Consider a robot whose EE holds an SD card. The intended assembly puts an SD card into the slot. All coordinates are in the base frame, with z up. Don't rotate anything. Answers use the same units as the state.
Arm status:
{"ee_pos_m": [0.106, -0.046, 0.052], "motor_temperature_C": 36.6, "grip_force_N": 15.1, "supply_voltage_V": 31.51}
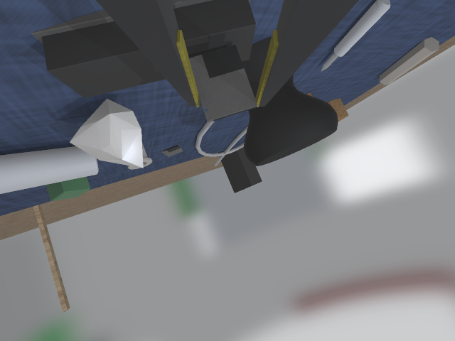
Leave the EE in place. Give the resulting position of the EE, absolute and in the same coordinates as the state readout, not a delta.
[0.106, -0.046, 0.052]
